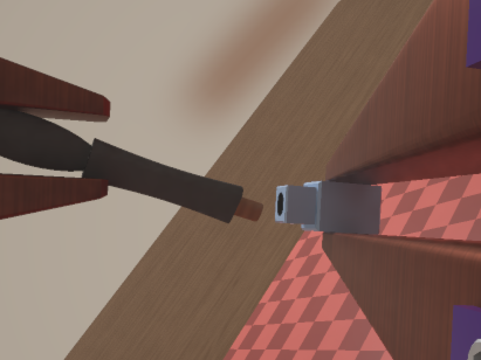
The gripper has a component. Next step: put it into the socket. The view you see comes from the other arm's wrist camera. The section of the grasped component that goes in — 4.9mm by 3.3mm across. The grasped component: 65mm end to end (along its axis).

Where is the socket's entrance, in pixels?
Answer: (280, 204)
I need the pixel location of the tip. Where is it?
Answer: (259, 212)
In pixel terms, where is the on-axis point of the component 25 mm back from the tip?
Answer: (158, 181)
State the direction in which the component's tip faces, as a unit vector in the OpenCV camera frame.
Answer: [0.87, 0.28, 0.40]
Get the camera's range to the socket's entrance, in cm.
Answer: 14.6 cm
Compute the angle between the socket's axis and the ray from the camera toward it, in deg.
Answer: 70°
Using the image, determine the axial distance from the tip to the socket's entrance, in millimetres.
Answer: 2.3 mm
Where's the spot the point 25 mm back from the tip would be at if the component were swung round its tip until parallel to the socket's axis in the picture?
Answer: (153, 206)
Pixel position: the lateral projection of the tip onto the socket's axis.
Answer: (270, 203)
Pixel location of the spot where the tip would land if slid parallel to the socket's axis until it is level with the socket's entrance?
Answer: (268, 213)
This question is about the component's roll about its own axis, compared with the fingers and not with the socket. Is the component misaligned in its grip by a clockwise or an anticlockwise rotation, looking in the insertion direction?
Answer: Clockwise
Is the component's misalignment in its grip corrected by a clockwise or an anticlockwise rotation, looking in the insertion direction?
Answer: Anticlockwise
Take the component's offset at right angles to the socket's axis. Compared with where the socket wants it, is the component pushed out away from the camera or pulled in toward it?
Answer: Pushed out
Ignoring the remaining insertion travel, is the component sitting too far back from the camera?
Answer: Yes.
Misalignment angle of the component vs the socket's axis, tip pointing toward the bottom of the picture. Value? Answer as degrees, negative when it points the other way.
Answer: 13
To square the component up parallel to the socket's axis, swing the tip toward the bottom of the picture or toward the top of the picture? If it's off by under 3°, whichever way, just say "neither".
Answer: Up
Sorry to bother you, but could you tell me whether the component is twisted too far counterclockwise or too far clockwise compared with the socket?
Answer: Clockwise
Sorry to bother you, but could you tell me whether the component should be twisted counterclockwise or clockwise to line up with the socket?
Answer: Counterclockwise
